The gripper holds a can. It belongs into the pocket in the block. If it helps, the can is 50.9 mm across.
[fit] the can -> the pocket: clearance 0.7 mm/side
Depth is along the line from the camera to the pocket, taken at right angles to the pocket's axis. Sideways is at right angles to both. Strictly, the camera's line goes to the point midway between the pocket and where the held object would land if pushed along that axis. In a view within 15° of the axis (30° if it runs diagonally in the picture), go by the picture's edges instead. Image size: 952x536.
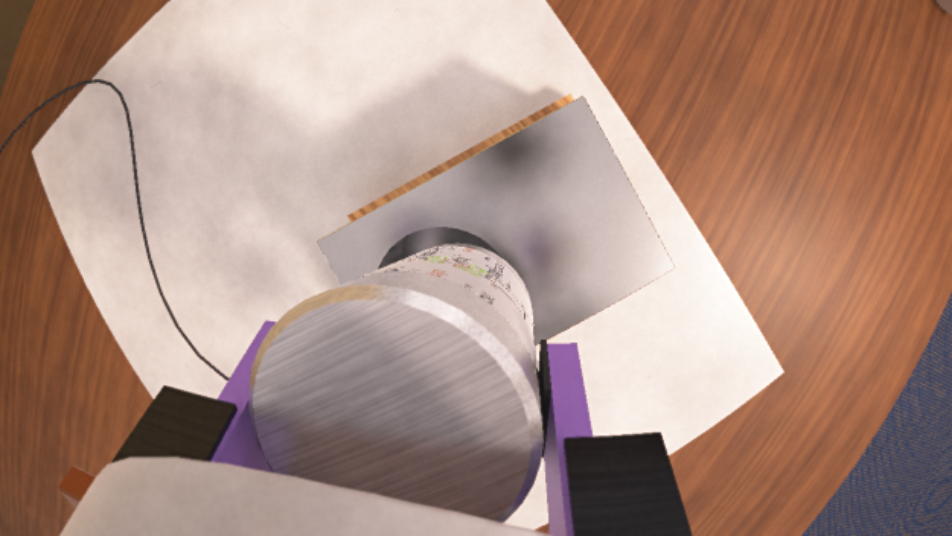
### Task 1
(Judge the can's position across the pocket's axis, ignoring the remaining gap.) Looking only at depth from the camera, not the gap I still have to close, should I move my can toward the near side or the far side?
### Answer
Toward the near side.
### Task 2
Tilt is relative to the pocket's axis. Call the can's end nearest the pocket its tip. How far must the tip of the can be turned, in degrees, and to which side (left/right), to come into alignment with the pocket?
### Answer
4 degrees, left
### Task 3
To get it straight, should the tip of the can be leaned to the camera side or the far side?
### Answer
Lean it 6° to the camera side.
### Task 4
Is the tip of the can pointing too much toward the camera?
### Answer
No
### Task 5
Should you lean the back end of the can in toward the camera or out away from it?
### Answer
away
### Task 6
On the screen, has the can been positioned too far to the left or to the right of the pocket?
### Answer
It has been positioned too far to the right.
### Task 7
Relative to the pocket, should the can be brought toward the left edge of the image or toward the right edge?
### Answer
It should be brought toward the left edge.
